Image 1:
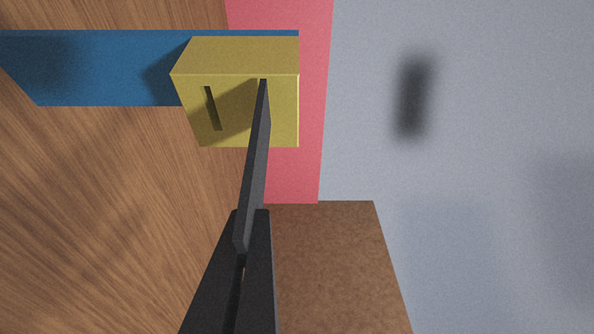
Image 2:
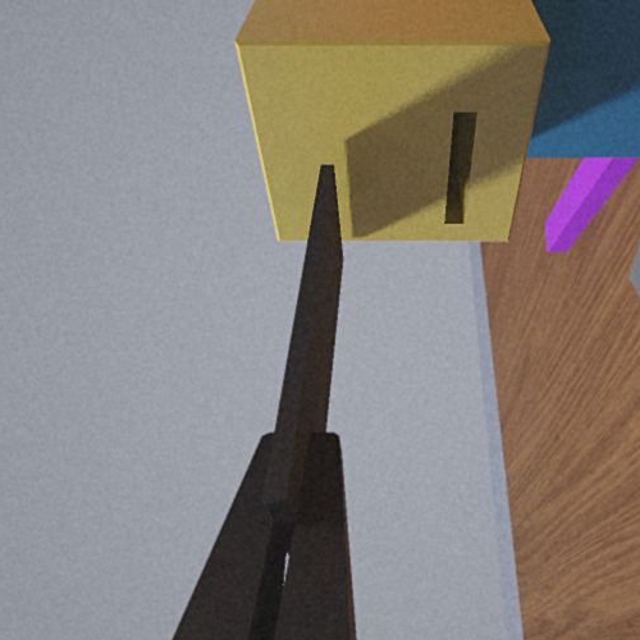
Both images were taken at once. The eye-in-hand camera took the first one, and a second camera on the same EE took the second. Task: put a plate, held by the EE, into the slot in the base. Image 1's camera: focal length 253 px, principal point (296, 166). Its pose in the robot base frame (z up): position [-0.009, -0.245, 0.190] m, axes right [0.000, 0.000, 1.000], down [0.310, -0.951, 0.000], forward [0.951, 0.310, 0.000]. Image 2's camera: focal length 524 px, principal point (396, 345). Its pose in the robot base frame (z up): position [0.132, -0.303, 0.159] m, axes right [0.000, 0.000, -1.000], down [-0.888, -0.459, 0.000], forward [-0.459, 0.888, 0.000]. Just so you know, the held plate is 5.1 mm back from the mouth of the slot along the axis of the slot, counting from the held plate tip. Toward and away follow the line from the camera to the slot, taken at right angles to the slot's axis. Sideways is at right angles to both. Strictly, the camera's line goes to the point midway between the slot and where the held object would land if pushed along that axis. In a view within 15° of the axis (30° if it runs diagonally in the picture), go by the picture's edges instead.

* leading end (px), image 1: (266, 103)
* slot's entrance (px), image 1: (212, 110)
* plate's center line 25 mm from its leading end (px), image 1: (261, 137)
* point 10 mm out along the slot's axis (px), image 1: (207, 122)
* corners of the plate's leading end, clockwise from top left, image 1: (260, 78), (266, 78), (271, 124), (265, 124)
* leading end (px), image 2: (333, 215)
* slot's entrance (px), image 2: (459, 173)
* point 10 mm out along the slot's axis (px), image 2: (462, 197)
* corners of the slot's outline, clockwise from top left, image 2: (453, 111), (477, 111), (464, 224), (444, 224)
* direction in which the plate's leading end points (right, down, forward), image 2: [0.00, -0.76, 0.65]
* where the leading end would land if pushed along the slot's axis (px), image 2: (334, 203)
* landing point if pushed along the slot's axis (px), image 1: (266, 97)
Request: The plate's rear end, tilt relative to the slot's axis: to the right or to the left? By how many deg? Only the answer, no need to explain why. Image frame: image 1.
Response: 0.0°
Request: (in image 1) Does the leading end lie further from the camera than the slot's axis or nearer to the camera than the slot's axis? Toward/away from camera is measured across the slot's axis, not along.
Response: nearer
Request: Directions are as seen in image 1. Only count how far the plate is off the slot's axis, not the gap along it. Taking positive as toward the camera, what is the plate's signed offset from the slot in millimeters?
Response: +18.5 mm
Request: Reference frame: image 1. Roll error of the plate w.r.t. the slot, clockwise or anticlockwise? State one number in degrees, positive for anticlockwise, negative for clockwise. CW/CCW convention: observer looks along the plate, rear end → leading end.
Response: 0.0
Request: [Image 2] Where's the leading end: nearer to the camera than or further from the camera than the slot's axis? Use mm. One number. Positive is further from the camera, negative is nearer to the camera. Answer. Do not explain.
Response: +8.4
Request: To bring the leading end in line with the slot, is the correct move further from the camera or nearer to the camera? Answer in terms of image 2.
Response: nearer
